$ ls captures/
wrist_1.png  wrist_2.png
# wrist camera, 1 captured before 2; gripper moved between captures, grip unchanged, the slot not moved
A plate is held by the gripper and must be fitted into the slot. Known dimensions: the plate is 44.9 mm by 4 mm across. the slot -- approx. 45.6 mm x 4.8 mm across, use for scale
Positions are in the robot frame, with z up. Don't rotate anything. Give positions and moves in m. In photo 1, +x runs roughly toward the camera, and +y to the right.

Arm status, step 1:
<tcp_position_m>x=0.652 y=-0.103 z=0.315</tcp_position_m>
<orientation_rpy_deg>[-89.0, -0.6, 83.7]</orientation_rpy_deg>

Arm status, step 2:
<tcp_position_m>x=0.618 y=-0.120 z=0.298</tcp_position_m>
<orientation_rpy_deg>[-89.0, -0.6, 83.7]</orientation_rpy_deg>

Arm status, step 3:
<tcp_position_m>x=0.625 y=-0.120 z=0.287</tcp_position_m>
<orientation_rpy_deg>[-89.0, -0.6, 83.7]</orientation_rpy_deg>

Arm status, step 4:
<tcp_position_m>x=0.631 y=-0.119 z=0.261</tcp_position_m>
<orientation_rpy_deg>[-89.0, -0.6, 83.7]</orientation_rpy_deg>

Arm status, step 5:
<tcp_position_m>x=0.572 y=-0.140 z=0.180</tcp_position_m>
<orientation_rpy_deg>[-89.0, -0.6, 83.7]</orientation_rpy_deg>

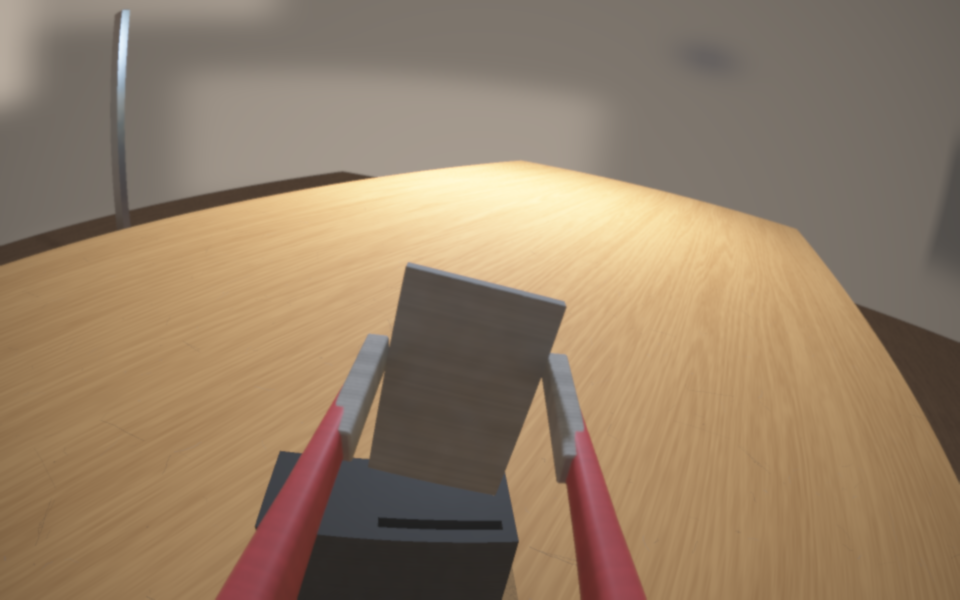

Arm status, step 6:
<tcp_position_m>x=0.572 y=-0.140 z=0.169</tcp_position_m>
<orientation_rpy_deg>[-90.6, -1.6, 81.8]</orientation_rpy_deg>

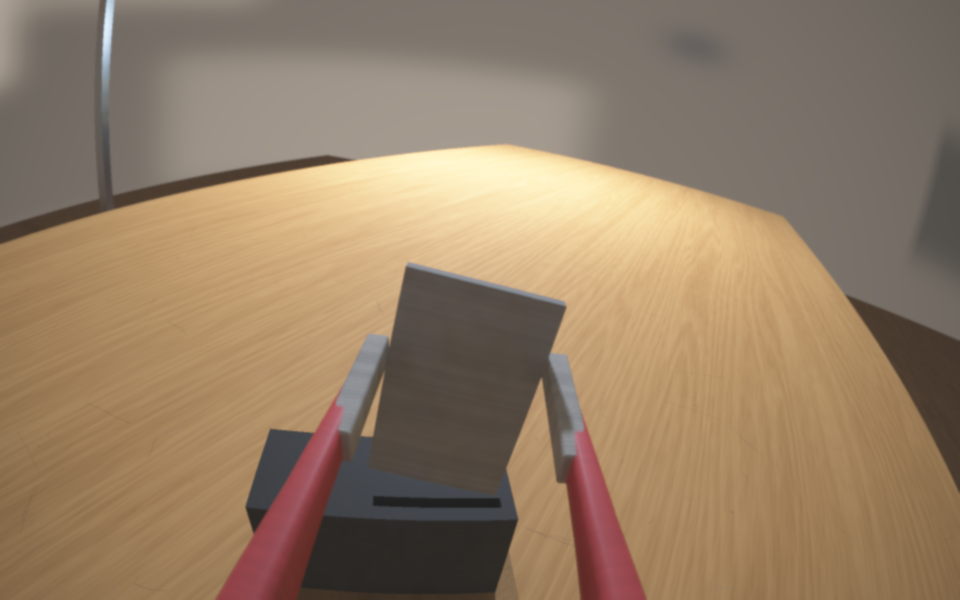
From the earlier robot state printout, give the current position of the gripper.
x=0.572 y=-0.140 z=0.169
